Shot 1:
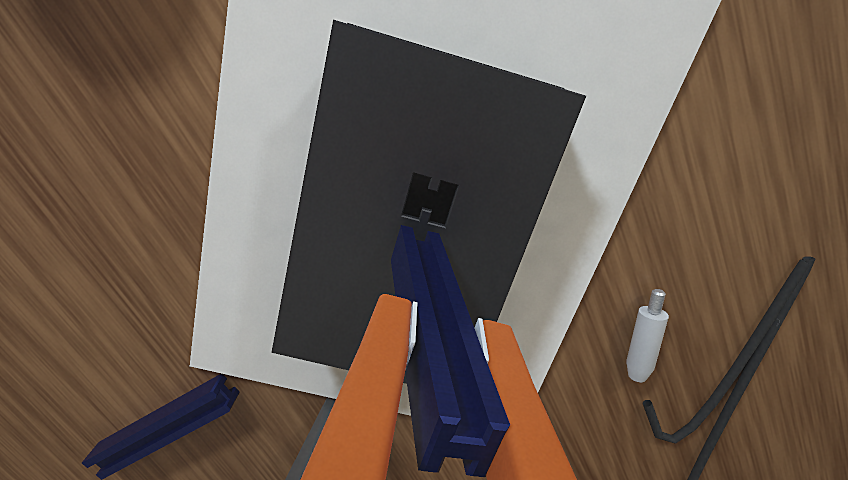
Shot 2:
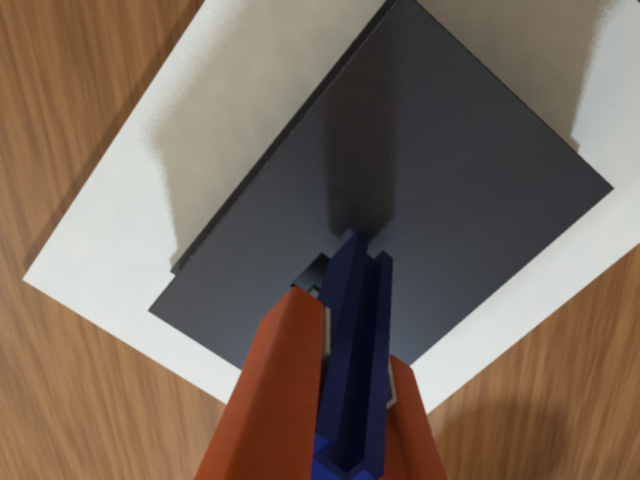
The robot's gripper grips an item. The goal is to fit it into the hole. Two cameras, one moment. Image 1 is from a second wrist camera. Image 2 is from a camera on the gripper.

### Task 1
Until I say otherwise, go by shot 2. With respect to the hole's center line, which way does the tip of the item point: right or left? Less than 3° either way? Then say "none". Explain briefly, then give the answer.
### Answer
Tip at x=361, y=258
50 mm back along its center line: x=344, y=348
If it were straight, that would be at x=368, y=366
The difference has a component of 23.8 px left
At about 4.62 px/mm, that's 23.8 / 4.62 = 5.2 mm
Its tail end leans asin(5.2 / 50) = 6° that way, so its tip points right
Answer: right
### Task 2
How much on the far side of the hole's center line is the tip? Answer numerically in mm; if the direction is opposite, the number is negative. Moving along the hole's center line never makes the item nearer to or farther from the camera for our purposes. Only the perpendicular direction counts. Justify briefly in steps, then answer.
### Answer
Shot 2: tip at x=361, y=258, hole at x=325, y=283
Shot 1: tip at x=414, y=245, hole at x=429, y=200
Let g be the gap along the axis, d the offset away from shot 2's camera, and s the offset to the right in shot 2
s ≈ 11.0 mm
In shot 2 it looks -8.1 mm out along the axis: 0.51 g + 0.86 d - 0.05 s = -8.1
In shot 1 it looks 15.4 mm out along the axis: 0.31 g - 0.87 d + 0.39 s = 15.4
Solving: g = 4.2 mm, d = -11.3 mm
Answer: -11.3
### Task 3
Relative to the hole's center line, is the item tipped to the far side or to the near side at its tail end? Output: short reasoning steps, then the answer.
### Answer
Tip at x=361, y=258
50 mm back along its center line: x=344, y=348
If it were straight, that would be at x=368, y=366
The difference has a component of 16.8 px to the near side
At about 3.69 px/mm, that's 16.8 / 3.69 = 4.6 mm
Its tail end leans asin(4.6 / 50) = 5° that way, so its tip points to the far side
Answer: near side
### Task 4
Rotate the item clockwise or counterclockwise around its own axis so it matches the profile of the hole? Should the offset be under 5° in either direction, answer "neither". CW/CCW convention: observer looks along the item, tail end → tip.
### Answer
neither
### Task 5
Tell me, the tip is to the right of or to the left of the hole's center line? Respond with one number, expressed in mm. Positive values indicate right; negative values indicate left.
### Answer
11.0
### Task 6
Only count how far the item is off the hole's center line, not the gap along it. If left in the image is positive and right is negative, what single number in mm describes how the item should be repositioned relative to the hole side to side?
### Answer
+11.0 mm
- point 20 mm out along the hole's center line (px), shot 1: x=429, y=221
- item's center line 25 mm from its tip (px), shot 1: x=423, y=281
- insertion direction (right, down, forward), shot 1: [0.01, -0.39, 0.92]
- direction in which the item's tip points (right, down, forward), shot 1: [-0.12, -0.42, 0.90]
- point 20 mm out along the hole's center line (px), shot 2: x=323, y=319
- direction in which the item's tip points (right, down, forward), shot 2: [0.14, -0.36, 0.92]
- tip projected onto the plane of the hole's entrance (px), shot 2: x=360, y=251
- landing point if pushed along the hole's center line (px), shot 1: x=414, y=241
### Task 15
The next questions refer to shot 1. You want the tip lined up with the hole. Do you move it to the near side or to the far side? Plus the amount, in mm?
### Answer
near side, 15.1 mm
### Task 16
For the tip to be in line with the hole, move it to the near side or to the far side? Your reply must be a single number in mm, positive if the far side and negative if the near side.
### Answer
-15.1
